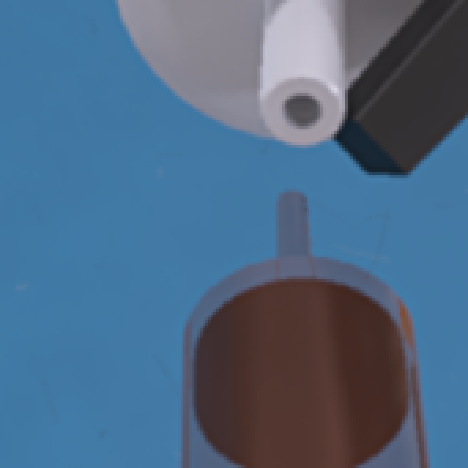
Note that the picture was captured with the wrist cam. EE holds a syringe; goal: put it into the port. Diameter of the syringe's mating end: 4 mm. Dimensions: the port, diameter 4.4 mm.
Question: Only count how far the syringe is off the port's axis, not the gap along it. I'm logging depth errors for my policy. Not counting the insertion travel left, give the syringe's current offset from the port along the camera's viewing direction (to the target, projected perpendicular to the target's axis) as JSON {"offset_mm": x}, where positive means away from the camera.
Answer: {"offset_mm": 4.7}

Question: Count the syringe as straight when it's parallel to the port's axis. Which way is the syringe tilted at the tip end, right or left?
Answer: Left

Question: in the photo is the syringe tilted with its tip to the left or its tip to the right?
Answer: left

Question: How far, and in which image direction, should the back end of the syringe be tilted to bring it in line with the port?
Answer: 2.9° to the left

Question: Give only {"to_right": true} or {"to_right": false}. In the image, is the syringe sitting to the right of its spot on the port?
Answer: {"to_right": false}
